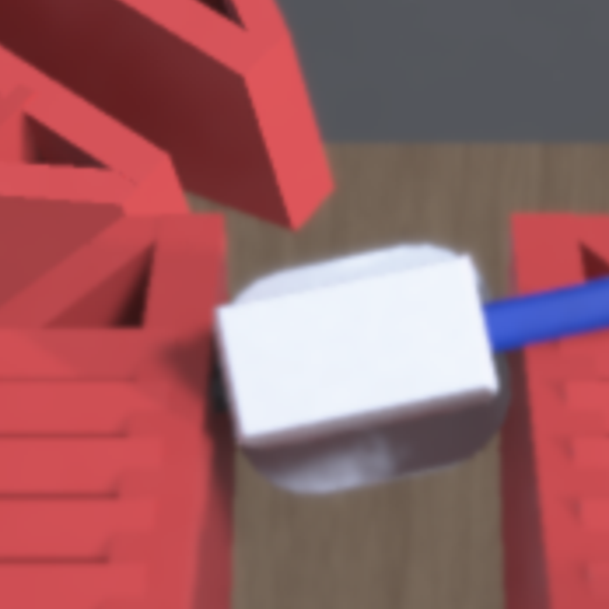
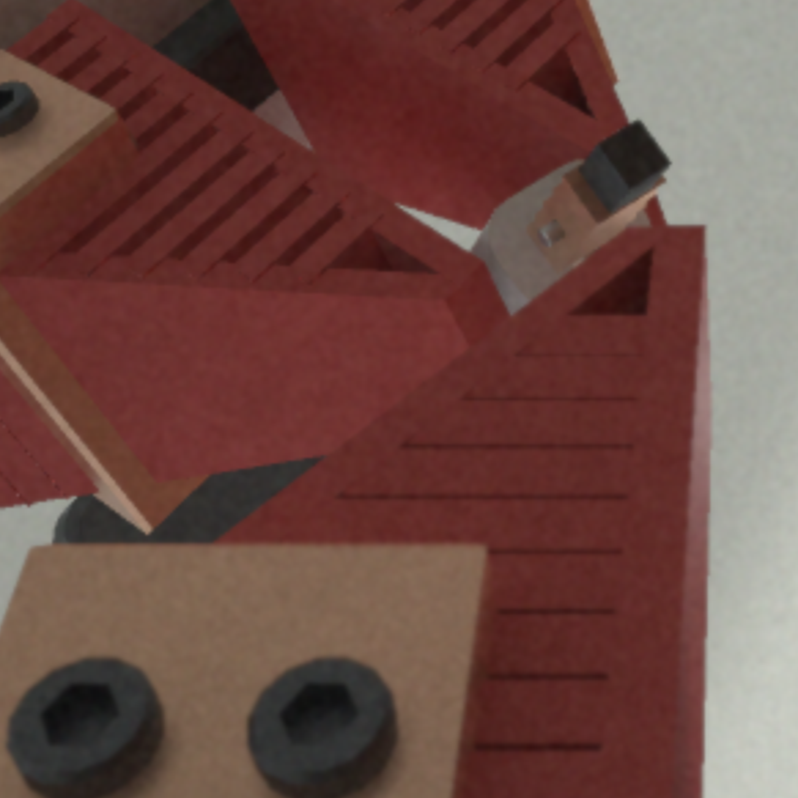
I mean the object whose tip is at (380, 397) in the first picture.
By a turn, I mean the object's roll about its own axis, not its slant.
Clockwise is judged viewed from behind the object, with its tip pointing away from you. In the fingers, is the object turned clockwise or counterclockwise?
Counterclockwise
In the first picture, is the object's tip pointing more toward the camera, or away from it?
Away
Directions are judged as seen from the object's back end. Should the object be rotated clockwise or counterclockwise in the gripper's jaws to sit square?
Clockwise
